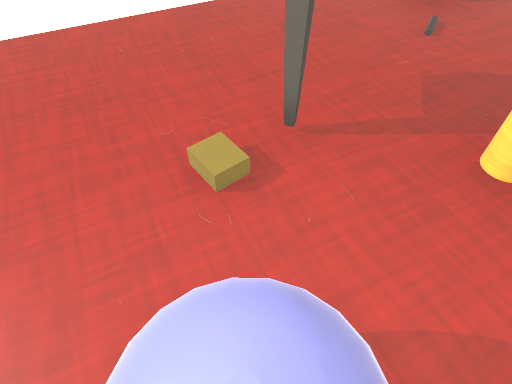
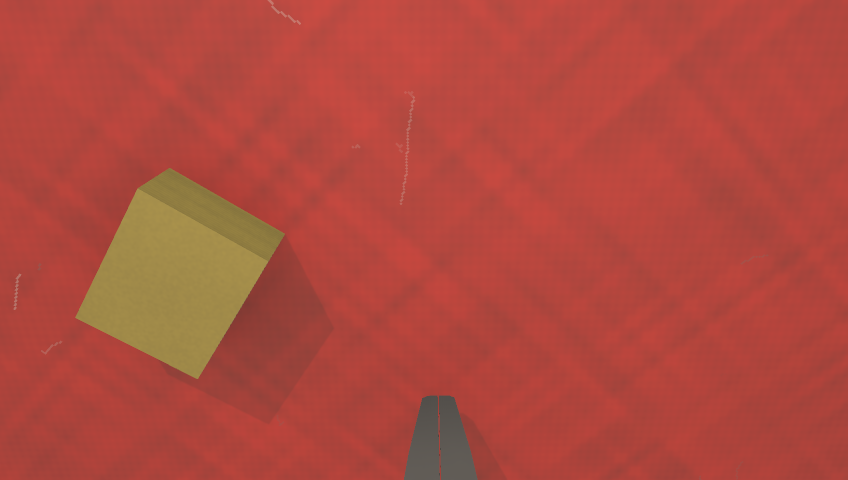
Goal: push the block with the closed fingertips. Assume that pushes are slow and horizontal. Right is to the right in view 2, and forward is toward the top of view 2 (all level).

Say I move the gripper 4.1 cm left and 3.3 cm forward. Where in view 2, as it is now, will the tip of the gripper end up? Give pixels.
[201, 247]

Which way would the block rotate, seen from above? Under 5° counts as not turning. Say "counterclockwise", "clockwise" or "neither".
counterclockwise
